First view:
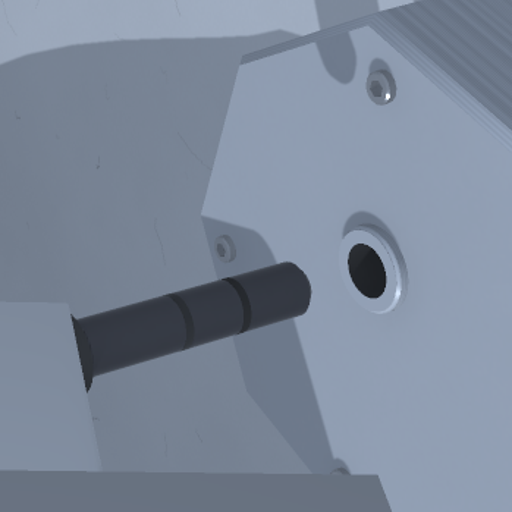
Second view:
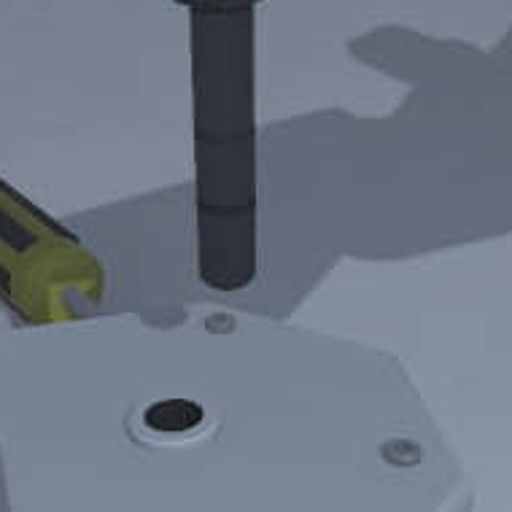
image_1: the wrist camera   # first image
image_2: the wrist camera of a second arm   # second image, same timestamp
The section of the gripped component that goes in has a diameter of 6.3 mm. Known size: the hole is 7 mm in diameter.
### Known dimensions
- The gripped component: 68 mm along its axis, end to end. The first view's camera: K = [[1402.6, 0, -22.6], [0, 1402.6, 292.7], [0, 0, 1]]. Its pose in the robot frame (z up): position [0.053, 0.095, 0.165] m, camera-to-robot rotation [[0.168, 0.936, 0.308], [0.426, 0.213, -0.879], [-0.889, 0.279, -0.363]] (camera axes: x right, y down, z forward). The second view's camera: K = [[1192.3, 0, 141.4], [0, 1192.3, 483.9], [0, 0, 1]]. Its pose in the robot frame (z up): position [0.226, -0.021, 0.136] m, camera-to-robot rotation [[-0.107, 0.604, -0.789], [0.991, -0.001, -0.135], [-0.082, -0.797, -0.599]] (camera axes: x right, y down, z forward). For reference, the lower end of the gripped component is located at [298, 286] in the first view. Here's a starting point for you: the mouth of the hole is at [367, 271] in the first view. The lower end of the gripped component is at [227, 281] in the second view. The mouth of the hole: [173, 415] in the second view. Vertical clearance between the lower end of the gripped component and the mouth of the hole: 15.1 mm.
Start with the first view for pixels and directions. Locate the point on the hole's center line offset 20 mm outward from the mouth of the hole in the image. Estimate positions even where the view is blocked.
[232, 317]

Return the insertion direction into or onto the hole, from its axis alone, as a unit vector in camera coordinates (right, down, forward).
[0.89, -0.28, 0.36]

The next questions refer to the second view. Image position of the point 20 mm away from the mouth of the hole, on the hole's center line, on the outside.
[161, 259]

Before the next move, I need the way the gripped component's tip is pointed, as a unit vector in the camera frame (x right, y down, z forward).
[0.06, 0.83, 0.56]

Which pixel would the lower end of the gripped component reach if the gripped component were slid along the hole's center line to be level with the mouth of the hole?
[232, 396]

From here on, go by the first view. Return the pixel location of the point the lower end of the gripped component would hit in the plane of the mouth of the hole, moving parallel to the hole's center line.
[402, 251]

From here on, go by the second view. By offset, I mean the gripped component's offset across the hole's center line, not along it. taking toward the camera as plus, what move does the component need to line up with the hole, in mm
+3 mm

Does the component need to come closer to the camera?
Yes.

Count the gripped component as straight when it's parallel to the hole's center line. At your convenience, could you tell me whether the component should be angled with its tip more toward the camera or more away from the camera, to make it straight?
Away

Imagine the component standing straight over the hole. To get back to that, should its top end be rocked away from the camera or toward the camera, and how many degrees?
Toward the camera, 3.0 degrees.

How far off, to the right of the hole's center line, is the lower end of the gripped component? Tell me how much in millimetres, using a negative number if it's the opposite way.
7

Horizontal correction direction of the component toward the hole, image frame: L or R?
L

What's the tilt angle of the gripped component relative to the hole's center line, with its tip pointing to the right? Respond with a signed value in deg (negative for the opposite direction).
-1.2

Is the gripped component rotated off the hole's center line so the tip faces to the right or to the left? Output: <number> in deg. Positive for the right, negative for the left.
-1.2

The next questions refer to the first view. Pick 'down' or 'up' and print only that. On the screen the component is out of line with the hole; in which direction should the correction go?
down

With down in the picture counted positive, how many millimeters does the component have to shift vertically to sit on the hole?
1 mm

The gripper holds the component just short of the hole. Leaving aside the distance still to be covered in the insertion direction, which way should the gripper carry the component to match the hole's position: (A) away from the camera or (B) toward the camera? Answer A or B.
A

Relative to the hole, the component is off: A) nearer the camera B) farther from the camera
A

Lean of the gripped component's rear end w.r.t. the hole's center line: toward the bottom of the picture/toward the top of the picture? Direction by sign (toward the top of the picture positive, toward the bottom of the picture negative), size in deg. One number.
2.5

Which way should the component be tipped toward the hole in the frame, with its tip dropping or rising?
rising
